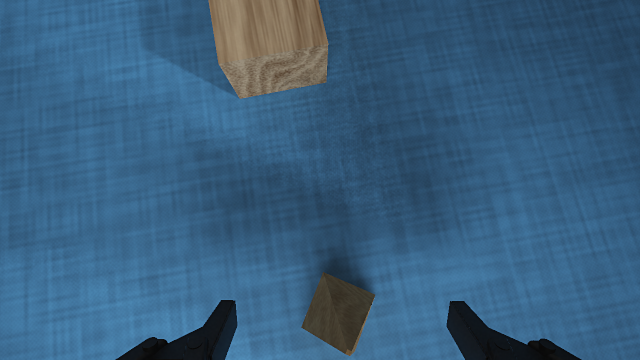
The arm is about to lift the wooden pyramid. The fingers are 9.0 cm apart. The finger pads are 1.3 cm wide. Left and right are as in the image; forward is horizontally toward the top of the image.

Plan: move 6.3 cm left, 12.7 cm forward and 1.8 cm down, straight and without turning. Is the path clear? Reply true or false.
false

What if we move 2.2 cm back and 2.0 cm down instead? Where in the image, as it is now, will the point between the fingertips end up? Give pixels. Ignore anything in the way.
(339, 349)

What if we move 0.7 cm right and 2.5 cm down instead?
(352, 298)

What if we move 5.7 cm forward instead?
(340, 182)

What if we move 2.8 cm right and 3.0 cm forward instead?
(405, 241)

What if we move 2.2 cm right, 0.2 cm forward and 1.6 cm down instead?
(384, 298)

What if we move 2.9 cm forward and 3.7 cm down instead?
(336, 240)

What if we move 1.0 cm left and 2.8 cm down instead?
(318, 297)
